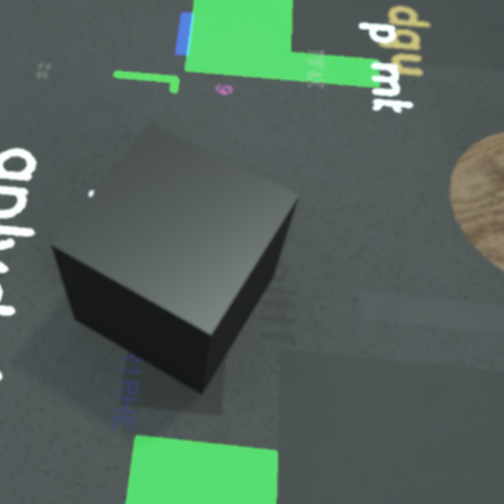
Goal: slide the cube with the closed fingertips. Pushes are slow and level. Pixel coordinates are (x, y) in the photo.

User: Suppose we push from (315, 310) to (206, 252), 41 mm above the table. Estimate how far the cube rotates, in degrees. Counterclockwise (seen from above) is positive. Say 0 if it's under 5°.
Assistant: 0
